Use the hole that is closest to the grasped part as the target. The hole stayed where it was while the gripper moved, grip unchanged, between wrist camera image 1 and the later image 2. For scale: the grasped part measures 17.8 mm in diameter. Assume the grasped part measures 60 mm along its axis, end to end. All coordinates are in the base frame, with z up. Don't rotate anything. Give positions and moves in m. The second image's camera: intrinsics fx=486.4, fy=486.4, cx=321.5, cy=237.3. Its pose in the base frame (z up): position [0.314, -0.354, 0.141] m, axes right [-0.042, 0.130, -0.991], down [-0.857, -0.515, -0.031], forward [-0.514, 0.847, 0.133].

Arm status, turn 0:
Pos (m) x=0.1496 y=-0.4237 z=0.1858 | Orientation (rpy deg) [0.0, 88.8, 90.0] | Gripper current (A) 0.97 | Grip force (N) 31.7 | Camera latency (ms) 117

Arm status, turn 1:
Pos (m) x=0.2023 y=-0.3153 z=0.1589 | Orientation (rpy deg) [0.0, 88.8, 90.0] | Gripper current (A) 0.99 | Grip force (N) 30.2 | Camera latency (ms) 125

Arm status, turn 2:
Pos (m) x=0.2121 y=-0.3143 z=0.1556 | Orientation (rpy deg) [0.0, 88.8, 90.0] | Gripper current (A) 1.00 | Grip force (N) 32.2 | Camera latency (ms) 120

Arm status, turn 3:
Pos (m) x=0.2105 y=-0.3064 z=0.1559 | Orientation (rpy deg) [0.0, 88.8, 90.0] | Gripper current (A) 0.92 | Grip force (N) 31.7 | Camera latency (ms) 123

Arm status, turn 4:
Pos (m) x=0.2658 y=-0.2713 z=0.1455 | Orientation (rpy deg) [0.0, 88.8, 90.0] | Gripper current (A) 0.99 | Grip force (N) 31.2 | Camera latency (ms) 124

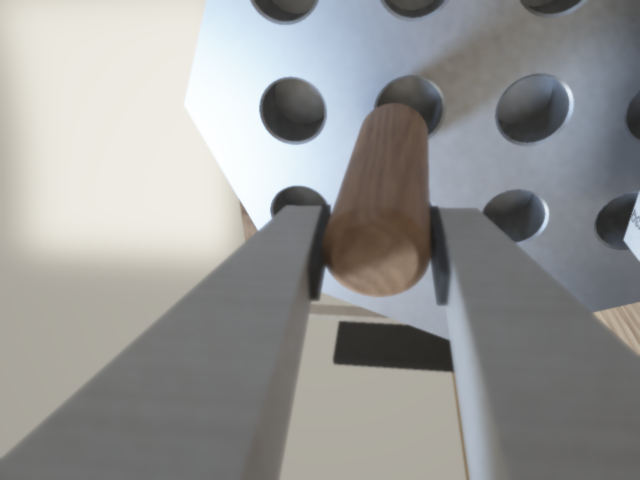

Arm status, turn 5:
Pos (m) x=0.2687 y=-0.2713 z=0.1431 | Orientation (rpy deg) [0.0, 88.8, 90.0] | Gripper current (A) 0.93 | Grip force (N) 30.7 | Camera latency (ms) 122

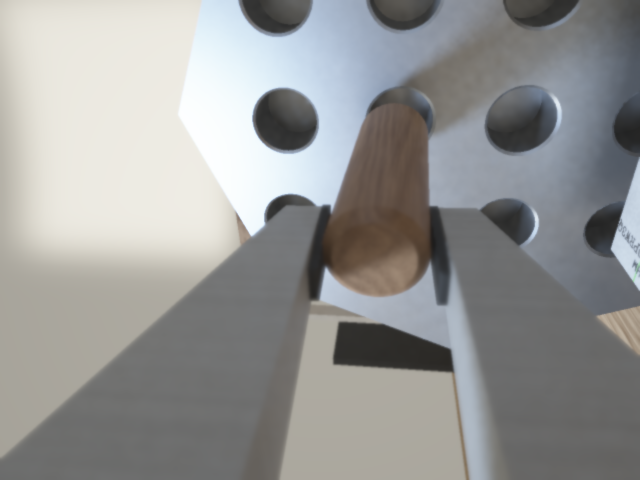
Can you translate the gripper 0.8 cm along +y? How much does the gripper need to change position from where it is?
x=0.0000 y=0.0080 z=0.0000
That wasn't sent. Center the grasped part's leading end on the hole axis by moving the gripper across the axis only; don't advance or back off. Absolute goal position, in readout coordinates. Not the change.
x=0.2694 y=-0.2713 z=0.1414
